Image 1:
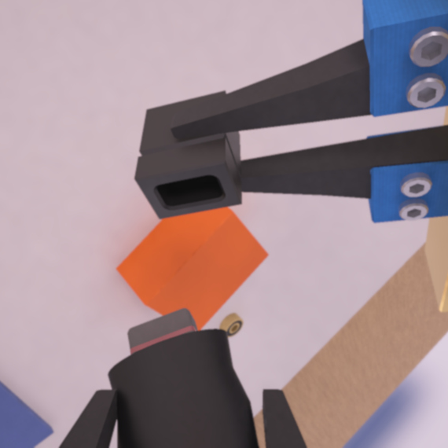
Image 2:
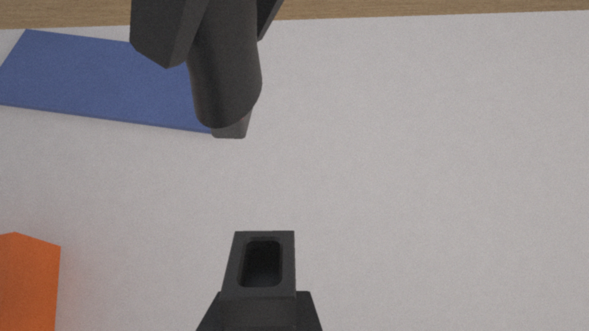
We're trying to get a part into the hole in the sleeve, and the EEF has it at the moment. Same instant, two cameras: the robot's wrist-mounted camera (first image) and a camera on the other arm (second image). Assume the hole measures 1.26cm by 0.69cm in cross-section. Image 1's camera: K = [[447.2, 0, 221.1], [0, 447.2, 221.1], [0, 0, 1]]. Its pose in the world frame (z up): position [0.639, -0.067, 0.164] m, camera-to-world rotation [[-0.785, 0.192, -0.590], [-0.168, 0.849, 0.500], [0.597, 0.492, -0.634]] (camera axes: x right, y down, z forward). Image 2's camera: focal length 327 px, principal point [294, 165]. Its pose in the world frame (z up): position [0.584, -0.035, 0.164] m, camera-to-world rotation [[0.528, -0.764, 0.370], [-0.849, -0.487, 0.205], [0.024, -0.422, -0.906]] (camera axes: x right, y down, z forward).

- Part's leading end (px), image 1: [161, 324]
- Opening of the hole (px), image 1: [189, 193]
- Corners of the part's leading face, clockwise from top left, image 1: [127, 329], [186, 306], [194, 321], [138, 342]
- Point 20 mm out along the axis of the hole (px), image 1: [184, 278]
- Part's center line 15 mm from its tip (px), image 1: [180, 409]
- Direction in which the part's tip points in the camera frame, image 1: [-0.28, -0.70, 0.66]
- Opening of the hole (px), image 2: [261, 259]
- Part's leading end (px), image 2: [234, 119]
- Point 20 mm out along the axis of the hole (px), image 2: [256, 165]
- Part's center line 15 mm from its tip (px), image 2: [221, 29]
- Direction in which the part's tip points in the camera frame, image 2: [0.00, 0.73, 0.69]
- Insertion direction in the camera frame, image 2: [0.00, 0.90, 0.44]
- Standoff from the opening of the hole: 26.3 mm
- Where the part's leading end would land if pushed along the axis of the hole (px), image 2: [244, 242]
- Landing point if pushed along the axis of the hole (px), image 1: [172, 209]

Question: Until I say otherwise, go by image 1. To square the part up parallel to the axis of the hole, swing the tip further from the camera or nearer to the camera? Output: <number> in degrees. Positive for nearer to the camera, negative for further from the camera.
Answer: 6.5

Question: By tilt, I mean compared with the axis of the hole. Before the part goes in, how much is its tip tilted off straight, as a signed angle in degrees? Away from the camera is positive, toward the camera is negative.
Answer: +6.5°

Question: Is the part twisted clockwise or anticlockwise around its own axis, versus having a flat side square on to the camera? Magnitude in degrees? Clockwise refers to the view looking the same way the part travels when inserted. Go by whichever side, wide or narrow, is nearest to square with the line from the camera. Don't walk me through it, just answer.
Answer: Anticlockwise, 11.5°

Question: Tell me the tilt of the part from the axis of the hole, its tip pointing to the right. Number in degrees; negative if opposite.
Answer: -15.9

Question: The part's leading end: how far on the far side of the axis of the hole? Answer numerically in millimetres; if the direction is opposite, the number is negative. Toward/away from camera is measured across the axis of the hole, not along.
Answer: 5.5

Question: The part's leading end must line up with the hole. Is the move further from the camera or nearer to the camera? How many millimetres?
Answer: Nearer, 5.5 mm

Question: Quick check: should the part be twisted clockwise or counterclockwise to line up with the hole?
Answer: counterclockwise

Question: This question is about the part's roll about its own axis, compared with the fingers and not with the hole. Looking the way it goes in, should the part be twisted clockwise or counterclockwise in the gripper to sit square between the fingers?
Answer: It should be twisted clockwise in the gripper.

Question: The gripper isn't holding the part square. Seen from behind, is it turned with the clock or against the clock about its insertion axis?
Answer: It's turned against the clock.

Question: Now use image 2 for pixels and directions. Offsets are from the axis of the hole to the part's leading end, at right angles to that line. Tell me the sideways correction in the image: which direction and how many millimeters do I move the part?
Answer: Right, 3.0 mm
